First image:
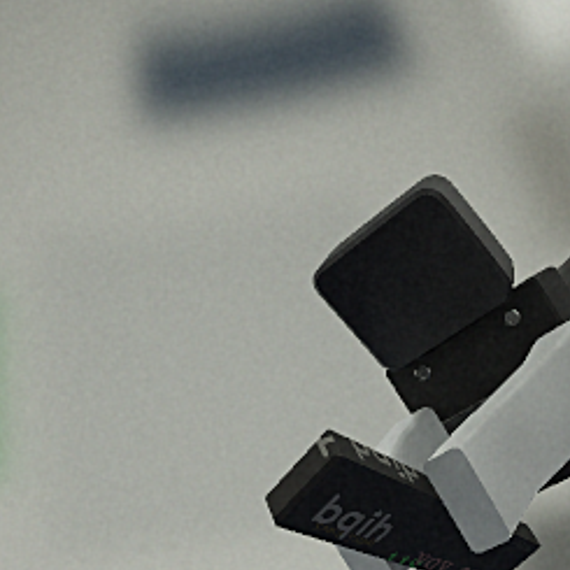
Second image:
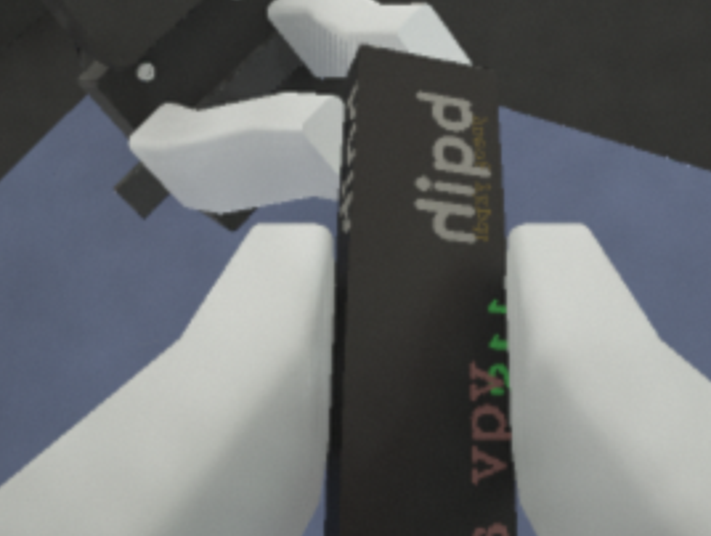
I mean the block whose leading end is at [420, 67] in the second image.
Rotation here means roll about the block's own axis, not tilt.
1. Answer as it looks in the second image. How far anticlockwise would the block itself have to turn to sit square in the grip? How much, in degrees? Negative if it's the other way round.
18.4
